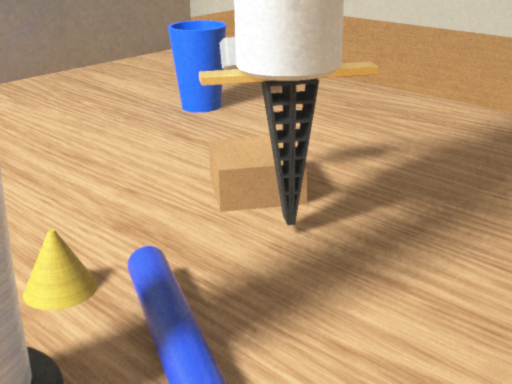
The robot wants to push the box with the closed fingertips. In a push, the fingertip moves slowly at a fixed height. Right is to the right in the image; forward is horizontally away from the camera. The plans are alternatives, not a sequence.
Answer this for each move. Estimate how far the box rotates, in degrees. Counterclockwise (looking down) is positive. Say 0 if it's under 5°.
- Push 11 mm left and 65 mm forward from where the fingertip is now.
6
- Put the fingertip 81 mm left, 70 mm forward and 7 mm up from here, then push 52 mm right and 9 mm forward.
0
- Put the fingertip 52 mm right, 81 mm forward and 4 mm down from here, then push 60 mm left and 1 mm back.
0
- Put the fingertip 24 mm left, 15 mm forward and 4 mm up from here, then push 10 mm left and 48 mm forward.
-8
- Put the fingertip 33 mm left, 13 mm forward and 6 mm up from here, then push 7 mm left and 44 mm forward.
-13
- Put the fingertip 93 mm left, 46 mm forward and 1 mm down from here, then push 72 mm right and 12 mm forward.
23
